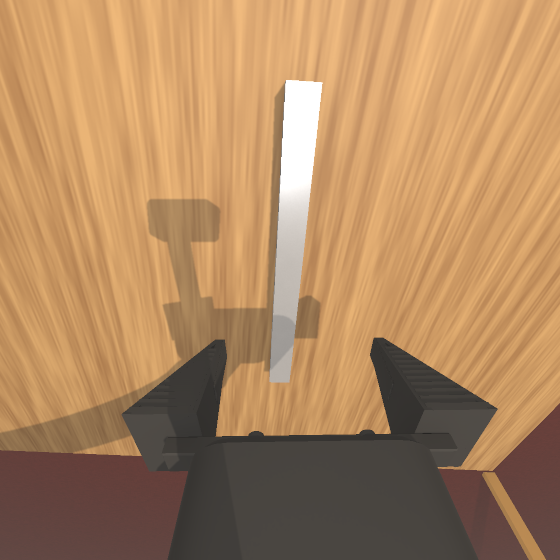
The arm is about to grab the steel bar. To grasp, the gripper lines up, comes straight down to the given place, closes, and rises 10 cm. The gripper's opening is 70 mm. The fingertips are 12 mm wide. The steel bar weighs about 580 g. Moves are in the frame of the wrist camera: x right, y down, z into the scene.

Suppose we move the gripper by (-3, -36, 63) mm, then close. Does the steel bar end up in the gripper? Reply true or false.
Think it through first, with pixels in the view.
Open fingertips: (238, 275) and (338, 274)
Their height above the table: 13 mm
Way in: clear.
The fingers overlap it by 7 mm from their tips.
Width at the pads: 17 mm
Once gripped, the pads press on it head-on.
Weight: about 580 g
Center of mass: (287, 269), 3 mm horizontally from the middle of where it's gripped
The pads can hold that.
Answer: true

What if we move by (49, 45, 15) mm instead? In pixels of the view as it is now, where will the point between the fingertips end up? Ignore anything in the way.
(389, 424)

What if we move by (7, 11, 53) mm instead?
(303, 345)
